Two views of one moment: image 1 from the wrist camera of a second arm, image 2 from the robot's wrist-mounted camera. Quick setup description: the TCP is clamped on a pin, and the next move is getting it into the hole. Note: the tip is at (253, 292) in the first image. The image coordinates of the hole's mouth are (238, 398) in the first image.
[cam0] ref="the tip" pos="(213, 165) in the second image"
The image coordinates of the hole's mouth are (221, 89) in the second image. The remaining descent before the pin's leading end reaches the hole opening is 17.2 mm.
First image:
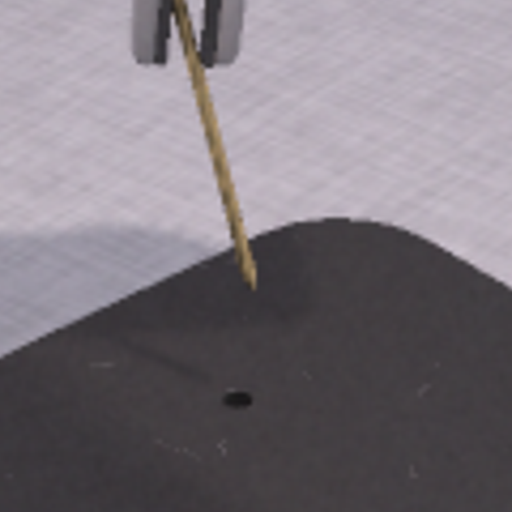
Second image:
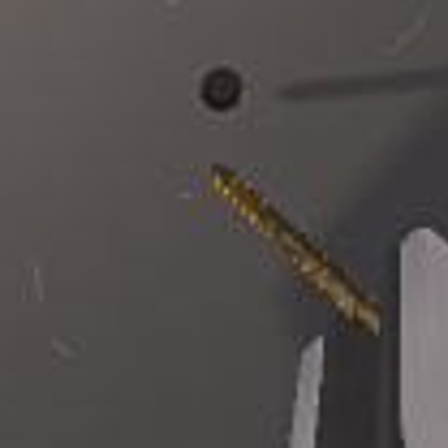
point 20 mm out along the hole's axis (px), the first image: (236, 282)
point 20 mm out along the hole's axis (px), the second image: (220, 144)
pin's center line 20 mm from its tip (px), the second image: (295, 244)
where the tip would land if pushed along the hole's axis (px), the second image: (215, 116)
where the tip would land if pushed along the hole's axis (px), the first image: (254, 391)
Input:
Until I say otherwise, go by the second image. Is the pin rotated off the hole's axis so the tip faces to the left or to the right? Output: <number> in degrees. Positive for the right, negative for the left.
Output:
-21.0
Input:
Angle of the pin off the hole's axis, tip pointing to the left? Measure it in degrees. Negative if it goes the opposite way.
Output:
21.0
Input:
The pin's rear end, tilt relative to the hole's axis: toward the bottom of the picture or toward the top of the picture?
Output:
down
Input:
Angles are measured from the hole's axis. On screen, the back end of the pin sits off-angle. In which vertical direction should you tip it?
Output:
Up
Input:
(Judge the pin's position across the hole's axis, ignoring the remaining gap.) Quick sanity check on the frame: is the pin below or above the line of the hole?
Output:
Below
